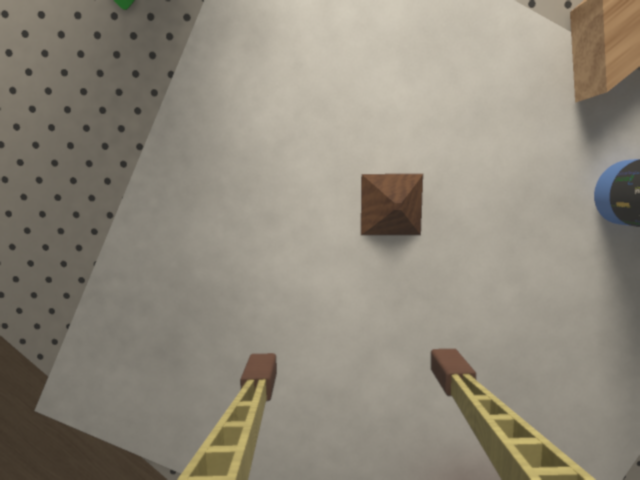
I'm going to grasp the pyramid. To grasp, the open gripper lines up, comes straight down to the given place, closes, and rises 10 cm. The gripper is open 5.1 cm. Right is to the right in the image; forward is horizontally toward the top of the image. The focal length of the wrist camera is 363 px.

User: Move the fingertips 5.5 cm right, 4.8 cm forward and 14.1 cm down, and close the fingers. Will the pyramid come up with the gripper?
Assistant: No
